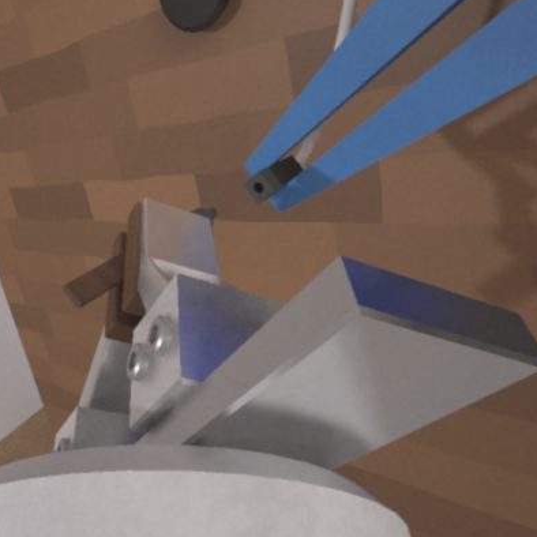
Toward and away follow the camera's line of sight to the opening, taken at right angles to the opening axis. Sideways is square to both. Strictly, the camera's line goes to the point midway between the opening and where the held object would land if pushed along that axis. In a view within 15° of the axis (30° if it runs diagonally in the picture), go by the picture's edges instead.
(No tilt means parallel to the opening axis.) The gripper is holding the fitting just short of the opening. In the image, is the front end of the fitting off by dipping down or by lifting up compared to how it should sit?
up
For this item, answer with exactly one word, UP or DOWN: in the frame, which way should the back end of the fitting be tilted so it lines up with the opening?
UP
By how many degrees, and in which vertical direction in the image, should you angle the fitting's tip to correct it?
2° down
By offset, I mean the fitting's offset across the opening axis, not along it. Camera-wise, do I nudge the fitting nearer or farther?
farther
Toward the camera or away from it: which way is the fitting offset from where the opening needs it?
Toward
